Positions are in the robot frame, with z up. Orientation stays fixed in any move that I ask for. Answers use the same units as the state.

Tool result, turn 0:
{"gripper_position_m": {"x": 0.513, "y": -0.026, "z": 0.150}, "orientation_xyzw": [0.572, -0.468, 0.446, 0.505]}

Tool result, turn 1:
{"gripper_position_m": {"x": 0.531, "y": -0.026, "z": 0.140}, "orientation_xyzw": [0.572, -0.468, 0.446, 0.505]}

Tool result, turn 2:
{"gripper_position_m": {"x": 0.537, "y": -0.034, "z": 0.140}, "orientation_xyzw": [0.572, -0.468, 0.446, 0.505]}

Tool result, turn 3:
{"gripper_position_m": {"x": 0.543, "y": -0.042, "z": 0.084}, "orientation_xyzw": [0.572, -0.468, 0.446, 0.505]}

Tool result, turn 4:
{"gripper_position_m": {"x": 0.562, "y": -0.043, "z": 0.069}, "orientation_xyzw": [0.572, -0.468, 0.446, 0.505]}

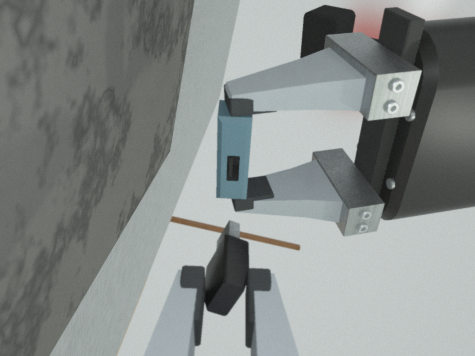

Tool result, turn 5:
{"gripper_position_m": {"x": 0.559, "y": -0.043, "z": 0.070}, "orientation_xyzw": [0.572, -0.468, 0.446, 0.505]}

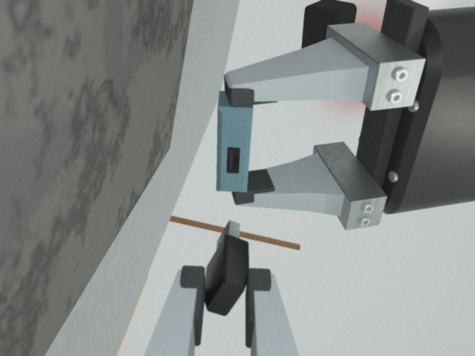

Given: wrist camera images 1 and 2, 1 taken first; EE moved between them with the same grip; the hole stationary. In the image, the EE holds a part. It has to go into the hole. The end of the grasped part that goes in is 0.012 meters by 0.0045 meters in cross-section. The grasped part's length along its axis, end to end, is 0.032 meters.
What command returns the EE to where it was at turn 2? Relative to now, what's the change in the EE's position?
{"x": -0.022, "y": 0.009, "z": 0.070}

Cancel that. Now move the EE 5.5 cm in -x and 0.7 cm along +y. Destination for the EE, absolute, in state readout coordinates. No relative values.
{"x": 0.504, "y": -0.036, "z": 0.070}
